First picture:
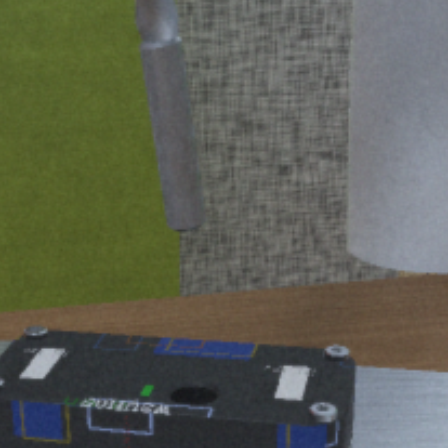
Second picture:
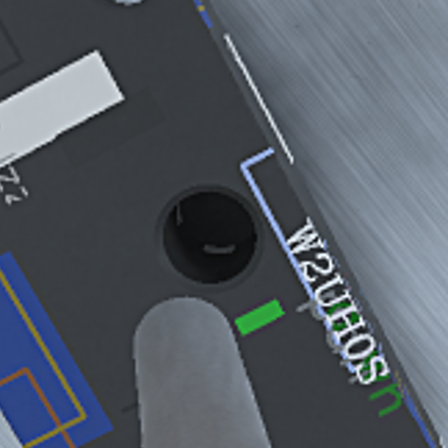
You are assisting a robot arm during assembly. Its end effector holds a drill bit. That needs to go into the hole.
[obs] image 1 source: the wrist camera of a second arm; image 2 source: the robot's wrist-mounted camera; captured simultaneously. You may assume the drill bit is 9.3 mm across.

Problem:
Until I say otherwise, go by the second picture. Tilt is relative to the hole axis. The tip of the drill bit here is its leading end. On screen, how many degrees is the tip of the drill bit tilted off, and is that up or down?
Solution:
2°, up
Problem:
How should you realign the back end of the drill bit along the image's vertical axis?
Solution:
Tilt it up
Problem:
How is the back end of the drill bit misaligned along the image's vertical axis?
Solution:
Tilted down
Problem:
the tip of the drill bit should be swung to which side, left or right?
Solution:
right
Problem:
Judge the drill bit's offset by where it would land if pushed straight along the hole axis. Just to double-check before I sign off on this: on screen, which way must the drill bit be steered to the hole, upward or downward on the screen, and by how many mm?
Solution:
Upward, 1.2 mm
